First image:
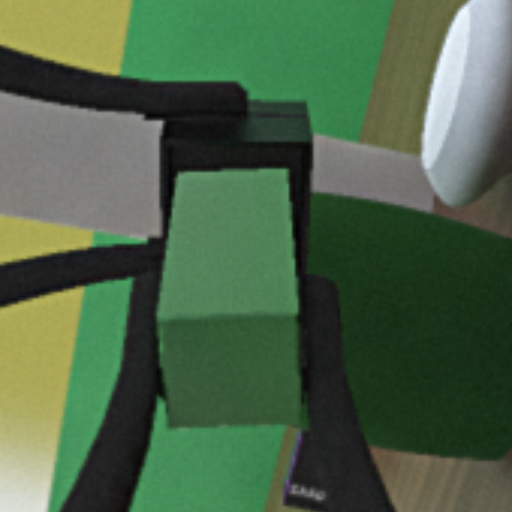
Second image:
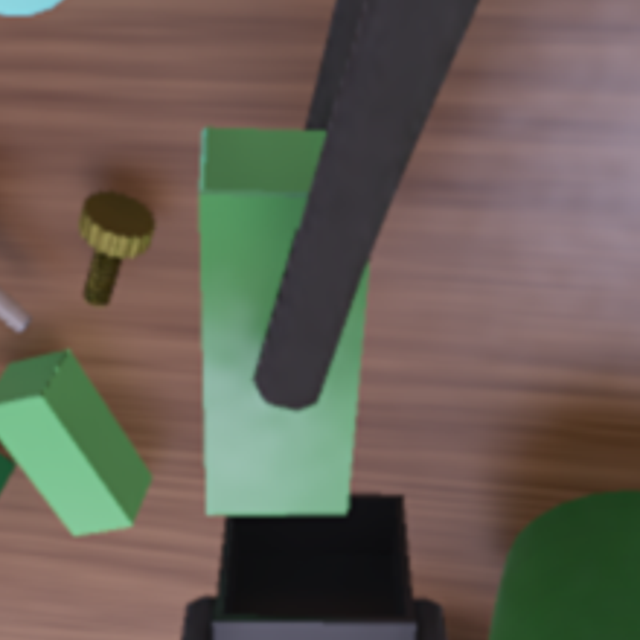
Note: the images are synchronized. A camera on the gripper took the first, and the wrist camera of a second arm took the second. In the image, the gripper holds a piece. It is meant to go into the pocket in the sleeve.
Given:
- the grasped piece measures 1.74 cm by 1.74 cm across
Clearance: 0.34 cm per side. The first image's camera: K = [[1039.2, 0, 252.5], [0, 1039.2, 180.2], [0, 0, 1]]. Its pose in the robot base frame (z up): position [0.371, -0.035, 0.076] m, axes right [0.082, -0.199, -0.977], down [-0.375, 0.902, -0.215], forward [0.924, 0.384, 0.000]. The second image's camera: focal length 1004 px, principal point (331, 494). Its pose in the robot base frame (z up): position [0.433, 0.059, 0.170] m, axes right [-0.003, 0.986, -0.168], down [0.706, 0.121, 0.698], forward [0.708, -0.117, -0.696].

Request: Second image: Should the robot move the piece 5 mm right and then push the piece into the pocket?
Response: No. Tilt the piece's back end 2° left, pivoting on its tip. Roll it 4° clockwise, as seen from its back end. Then make that move, and slide it straight in.
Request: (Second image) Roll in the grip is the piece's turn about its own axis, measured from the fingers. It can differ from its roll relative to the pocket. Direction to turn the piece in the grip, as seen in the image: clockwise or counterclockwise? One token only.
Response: clockwise
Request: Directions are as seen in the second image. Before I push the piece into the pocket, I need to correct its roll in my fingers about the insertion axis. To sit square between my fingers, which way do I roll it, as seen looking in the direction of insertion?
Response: Clockwise
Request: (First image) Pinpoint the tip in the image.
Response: (235, 217)
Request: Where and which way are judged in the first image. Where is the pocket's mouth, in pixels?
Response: (235, 210)
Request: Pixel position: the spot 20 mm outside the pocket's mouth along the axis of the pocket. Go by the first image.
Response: (234, 263)
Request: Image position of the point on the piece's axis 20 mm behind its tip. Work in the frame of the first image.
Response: (233, 281)
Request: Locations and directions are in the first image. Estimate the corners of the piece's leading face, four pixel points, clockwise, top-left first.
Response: (177, 171), (287, 167), (290, 262), (185, 266)
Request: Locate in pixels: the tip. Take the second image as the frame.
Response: (274, 472)
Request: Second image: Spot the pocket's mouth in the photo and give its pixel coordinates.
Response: (315, 553)
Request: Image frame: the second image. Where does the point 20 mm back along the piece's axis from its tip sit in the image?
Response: (279, 341)
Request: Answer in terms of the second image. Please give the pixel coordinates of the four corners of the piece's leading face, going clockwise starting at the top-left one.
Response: (209, 432), (335, 433), (346, 515), (207, 516)
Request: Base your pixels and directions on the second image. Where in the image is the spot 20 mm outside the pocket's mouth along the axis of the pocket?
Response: (316, 439)
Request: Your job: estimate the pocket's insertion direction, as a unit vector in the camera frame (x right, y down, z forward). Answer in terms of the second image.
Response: [-0.02, 0.77, 0.64]
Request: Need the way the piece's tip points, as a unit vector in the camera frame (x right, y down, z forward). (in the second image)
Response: [-0.06, 0.76, 0.64]
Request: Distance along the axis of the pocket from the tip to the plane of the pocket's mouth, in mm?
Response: 15 mm
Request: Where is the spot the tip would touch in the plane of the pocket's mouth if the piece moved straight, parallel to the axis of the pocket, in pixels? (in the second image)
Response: (276, 553)
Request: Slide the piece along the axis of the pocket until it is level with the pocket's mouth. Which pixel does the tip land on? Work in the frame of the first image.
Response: (235, 182)
